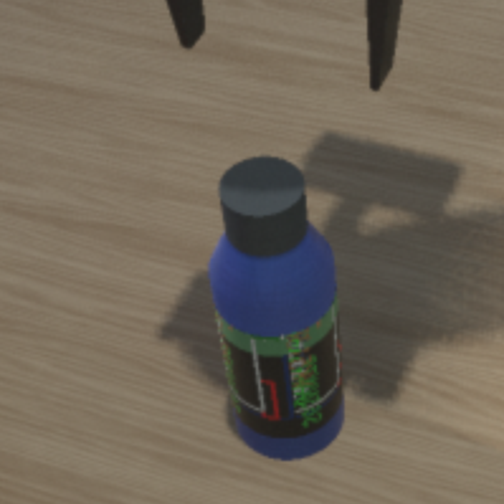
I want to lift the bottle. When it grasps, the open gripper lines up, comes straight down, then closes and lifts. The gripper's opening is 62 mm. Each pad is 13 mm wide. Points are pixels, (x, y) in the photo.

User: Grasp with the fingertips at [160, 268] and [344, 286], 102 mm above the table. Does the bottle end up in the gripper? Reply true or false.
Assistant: false
